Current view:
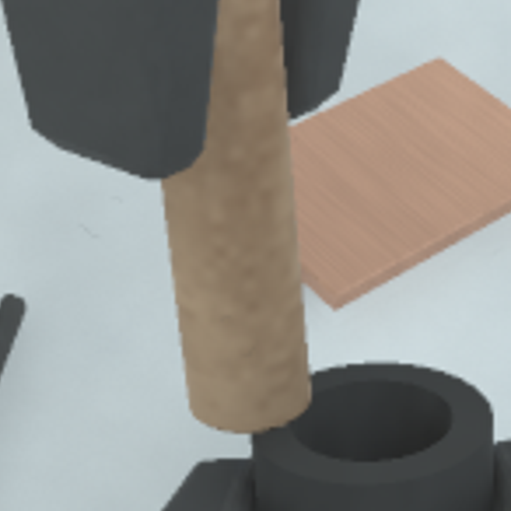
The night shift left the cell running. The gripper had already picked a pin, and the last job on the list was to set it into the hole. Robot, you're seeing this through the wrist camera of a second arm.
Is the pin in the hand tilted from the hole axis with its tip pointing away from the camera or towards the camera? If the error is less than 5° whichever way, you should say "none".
none

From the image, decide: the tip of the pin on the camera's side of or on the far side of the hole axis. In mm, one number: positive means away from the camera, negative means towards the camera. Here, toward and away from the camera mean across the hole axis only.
+3.6
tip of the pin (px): [250, 404]
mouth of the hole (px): [371, 419]
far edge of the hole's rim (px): [365, 380]
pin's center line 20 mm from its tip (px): [228, 197]
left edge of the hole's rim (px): [290, 424]
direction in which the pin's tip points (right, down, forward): [0.05, 0.92, 0.39]

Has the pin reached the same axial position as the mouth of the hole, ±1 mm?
yes
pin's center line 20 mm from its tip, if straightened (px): [232, 195]
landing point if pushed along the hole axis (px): [251, 407]
